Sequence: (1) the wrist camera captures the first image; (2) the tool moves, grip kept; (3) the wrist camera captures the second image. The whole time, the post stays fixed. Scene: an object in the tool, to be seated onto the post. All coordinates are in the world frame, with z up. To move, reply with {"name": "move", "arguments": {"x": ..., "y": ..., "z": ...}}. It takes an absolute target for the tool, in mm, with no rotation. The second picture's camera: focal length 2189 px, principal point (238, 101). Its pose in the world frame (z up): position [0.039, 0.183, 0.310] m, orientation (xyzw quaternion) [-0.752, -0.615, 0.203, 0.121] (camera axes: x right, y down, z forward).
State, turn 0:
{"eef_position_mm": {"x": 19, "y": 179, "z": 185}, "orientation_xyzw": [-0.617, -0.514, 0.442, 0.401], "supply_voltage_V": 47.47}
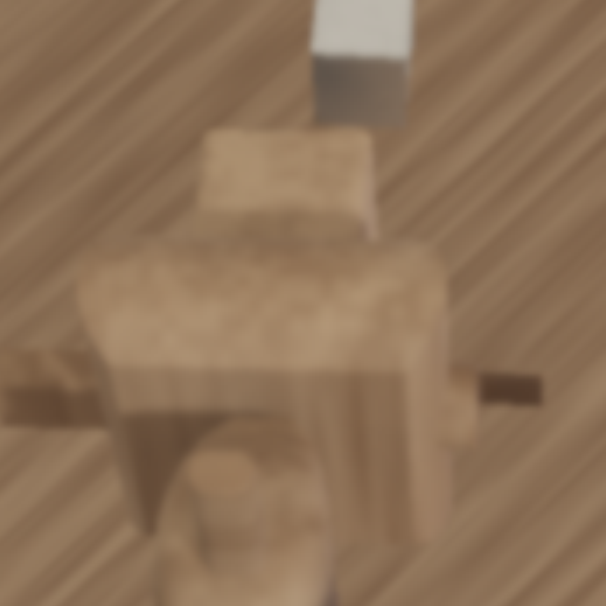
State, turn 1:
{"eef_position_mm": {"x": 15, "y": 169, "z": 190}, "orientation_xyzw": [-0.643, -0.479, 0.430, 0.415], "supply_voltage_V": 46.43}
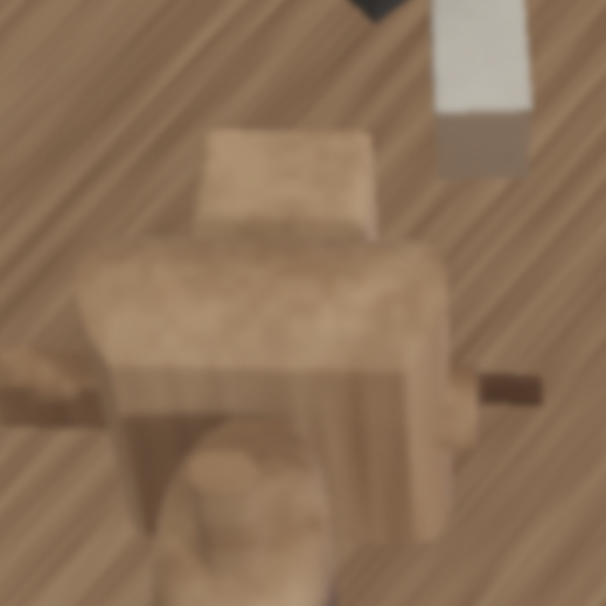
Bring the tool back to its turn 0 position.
{"name": "move", "arguments": {"x": 19, "y": 179, "z": 185}}
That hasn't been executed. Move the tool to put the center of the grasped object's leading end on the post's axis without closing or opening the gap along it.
{"name": "move", "arguments": {"x": 17, "y": 181, "z": 190}}
